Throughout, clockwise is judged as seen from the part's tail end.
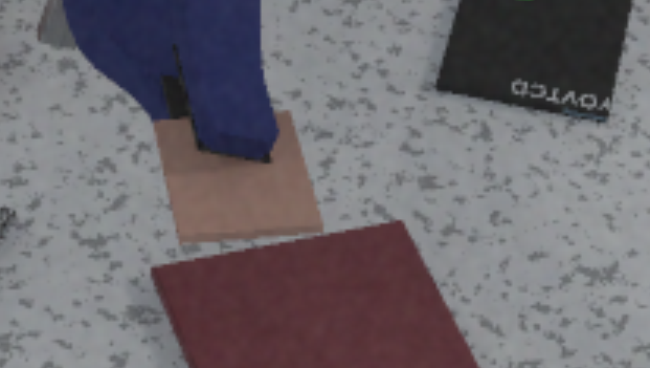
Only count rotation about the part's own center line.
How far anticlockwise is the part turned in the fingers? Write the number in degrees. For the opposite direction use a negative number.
-18
